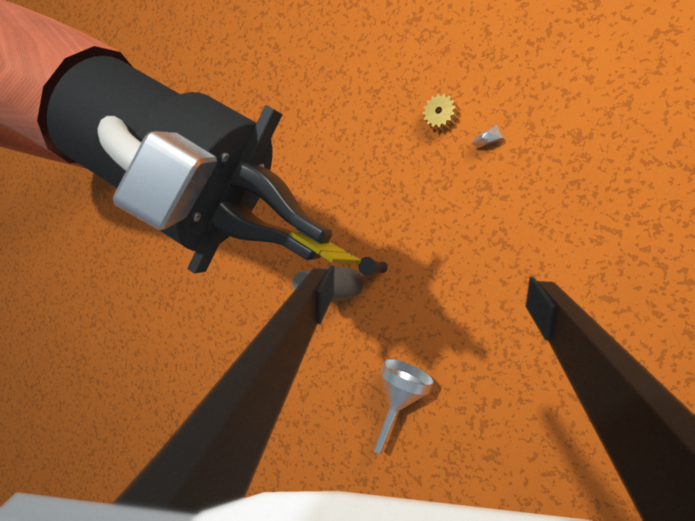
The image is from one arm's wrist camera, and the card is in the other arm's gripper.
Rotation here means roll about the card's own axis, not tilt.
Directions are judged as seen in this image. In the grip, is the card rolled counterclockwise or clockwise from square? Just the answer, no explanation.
counterclockwise

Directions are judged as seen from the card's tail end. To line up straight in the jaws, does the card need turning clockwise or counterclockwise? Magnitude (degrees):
counterclockwise, 5.9°

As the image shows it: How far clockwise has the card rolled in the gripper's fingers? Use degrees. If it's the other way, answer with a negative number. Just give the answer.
-5.9
